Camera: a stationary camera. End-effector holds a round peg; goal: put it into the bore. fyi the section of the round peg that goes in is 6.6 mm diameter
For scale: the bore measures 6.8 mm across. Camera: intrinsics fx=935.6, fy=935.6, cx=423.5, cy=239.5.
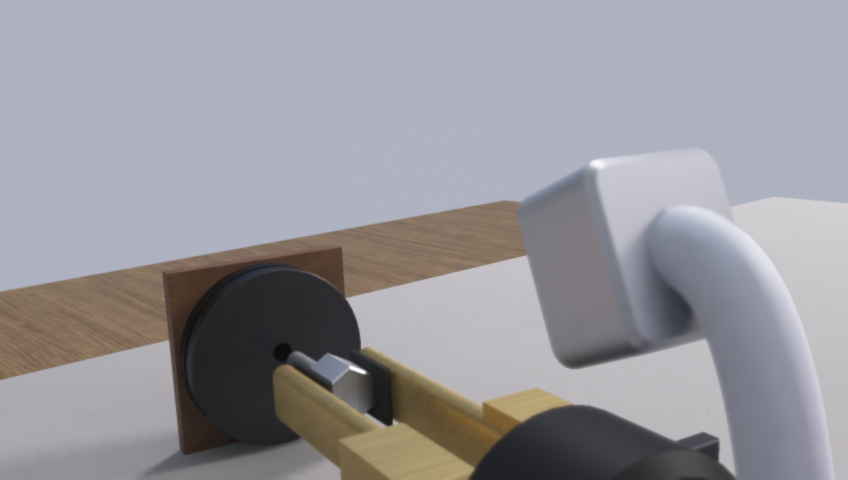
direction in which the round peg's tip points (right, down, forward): [-0.55, -0.17, 0.82]
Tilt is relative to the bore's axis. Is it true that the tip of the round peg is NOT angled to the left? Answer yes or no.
no
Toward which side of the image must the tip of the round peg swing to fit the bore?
Right
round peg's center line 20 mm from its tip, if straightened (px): x=320, y=377
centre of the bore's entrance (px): x=282, y=352
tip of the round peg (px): x=295, y=361
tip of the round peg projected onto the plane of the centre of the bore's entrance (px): x=282, y=352
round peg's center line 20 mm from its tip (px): x=323, y=378
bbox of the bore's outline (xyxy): [273, 342, 292, 362]
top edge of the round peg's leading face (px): x=295, y=351
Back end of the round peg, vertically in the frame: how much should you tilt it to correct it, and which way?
2°, up
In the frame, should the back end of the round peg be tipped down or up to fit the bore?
up
